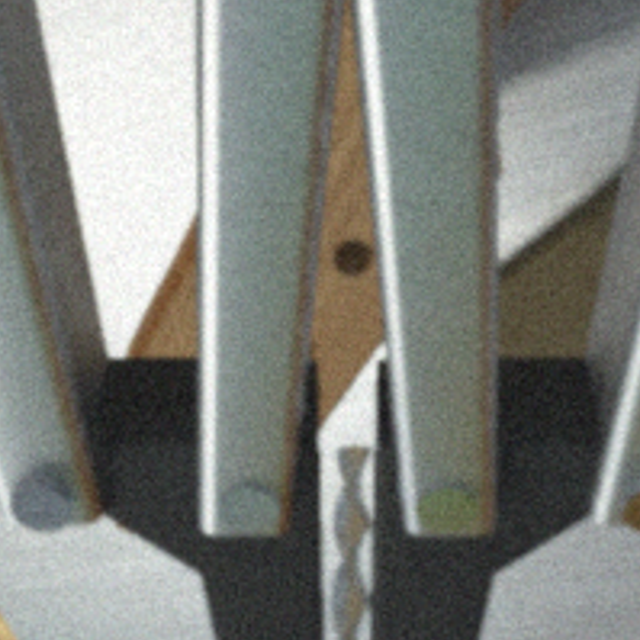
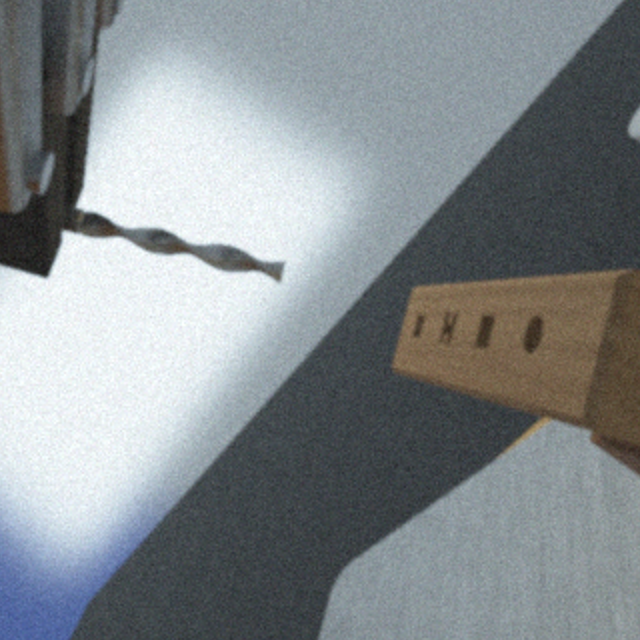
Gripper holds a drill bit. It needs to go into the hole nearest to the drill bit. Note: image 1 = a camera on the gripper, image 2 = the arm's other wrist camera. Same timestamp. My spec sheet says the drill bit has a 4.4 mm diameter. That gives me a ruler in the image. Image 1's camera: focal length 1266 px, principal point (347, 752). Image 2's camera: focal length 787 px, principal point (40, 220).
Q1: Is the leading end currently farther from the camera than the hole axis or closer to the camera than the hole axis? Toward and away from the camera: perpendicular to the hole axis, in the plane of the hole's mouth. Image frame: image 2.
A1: farther
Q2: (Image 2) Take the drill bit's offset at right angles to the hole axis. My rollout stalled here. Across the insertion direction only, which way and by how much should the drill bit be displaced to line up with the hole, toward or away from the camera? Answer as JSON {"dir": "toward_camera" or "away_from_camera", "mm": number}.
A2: {"dir": "toward_camera", "mm": 1.5}
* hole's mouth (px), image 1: (353, 258)
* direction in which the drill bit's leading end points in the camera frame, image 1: [0.02, -0.87, 0.49]
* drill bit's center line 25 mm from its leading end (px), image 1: (349, 624)
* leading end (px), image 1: (353, 450)
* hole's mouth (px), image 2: (532, 335)
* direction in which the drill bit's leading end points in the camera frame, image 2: [0.94, 0.23, -0.26]
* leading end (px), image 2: (283, 272)
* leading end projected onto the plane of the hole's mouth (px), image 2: (526, 340)
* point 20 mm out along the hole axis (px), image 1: (354, 356)
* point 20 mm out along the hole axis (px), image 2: (387, 294)
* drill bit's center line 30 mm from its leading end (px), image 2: (94, 225)
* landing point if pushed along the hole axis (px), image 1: (353, 270)
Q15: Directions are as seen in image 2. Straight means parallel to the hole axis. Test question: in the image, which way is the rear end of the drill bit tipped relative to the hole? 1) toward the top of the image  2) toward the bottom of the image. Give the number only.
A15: 2
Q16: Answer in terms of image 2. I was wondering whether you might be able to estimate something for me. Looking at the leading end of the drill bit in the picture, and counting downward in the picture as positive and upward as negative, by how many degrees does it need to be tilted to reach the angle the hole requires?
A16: +2°
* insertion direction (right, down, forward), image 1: [0.00, -0.82, 0.57]
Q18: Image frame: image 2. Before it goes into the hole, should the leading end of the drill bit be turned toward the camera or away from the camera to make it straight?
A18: away
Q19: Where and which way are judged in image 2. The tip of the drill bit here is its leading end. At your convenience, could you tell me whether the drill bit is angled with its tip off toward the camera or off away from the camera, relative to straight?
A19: Toward
